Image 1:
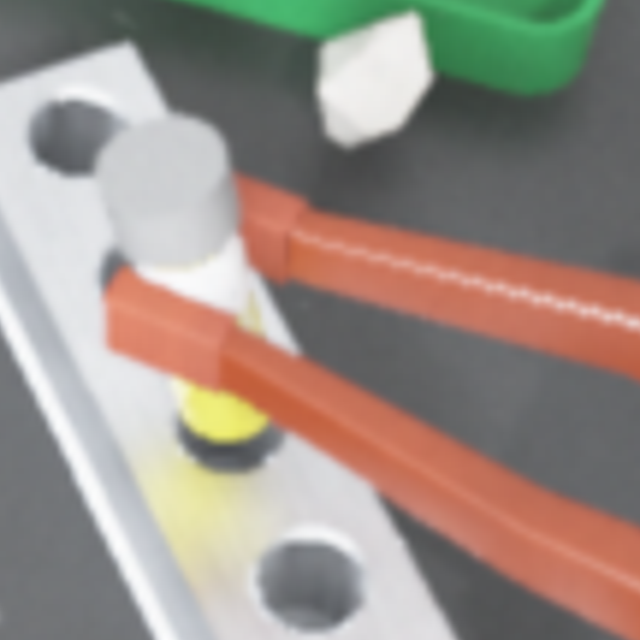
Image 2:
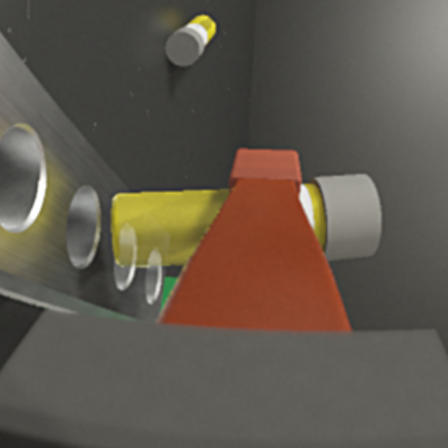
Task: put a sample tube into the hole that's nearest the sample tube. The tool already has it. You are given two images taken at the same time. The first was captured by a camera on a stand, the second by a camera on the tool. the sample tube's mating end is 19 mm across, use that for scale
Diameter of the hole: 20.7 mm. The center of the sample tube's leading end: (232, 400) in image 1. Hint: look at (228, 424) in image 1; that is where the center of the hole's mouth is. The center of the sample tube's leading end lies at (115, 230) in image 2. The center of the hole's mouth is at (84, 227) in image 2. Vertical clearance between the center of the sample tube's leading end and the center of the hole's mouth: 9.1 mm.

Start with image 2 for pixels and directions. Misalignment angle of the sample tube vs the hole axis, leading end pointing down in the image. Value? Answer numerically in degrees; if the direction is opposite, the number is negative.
7

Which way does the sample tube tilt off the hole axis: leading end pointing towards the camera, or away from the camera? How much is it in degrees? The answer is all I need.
towards, 13 deg

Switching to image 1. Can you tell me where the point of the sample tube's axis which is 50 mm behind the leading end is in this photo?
(180, 230)

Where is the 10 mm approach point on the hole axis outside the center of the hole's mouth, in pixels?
(232, 397)

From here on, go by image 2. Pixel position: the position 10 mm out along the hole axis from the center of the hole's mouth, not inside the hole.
(119, 230)

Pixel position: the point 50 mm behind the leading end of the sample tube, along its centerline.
(305, 220)

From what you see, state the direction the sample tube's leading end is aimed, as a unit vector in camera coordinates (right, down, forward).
[-0.99, 0.03, -0.13]

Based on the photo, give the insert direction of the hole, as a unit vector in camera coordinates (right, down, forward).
[-0.99, -0.03, 0.13]

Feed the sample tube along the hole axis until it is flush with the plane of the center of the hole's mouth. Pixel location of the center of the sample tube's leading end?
(84, 227)

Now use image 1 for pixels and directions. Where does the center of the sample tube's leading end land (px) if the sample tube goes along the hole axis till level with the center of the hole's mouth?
(229, 425)
